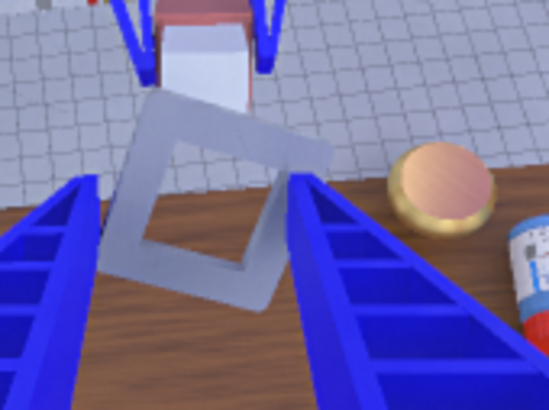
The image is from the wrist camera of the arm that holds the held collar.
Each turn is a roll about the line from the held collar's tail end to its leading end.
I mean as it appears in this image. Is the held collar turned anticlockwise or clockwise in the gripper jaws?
clockwise
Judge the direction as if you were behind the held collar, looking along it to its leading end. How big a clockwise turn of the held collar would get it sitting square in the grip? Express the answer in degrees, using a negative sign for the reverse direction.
-20
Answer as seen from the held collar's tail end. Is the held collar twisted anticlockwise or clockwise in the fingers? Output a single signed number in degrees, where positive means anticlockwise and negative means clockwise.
-20
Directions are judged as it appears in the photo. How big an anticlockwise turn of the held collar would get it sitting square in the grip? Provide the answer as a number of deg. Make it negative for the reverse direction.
20
